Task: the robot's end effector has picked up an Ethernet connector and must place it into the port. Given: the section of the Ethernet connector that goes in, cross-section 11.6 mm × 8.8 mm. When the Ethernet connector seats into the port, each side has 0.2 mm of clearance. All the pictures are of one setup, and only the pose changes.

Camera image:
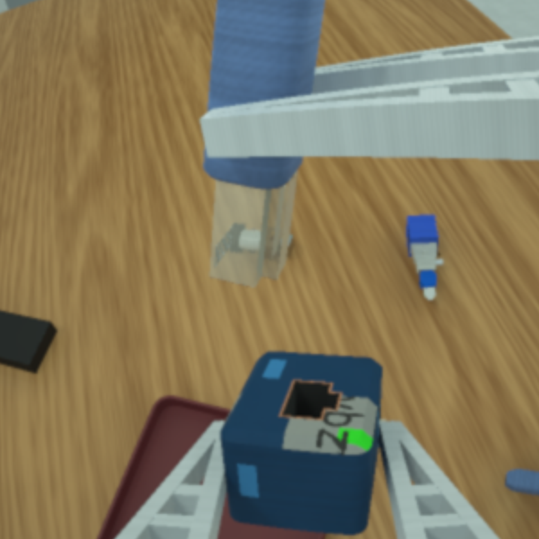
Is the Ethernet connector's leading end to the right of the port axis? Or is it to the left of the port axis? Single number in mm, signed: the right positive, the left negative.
-9

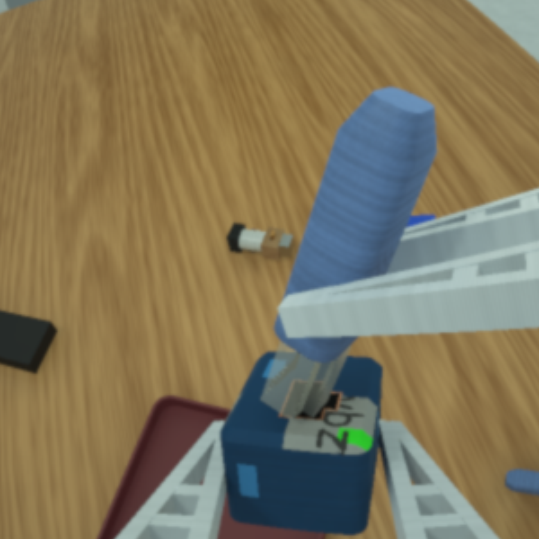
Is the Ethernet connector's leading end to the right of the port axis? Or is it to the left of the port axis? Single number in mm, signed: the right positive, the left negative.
-2

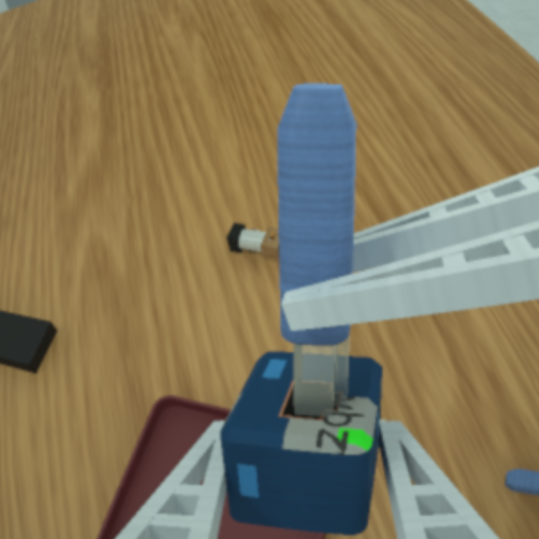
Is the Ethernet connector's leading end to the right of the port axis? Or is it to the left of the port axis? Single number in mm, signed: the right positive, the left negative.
2
